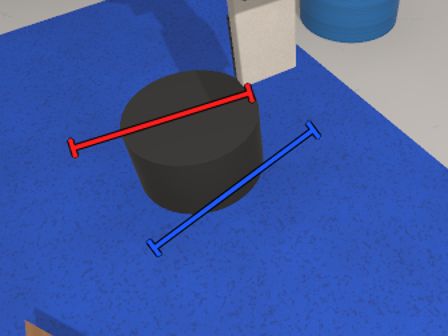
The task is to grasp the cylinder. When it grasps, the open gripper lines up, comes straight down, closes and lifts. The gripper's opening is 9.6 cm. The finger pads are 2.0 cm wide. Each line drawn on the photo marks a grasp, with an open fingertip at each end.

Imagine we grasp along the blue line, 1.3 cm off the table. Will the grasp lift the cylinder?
No
